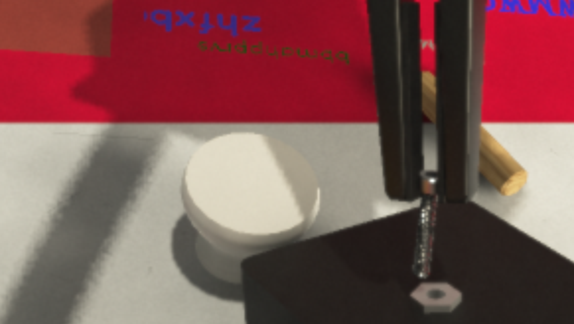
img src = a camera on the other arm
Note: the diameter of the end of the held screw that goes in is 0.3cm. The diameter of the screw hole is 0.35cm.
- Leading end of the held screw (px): (420, 273)
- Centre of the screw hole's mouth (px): (435, 294)
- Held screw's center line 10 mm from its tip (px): (426, 224)
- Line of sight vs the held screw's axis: 61.3°
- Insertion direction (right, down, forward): [0.09, 0.94, 0.32]
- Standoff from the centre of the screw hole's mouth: 4 mm
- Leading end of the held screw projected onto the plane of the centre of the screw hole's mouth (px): (421, 293)
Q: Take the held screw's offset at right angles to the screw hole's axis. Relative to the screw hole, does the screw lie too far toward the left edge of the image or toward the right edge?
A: It lies too far toward the left edge.
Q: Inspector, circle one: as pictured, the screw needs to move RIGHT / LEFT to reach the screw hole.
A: Right
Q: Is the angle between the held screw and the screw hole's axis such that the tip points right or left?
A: Left
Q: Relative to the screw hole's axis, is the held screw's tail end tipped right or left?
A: Right
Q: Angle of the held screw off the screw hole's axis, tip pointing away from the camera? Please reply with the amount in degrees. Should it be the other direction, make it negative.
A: +0.3
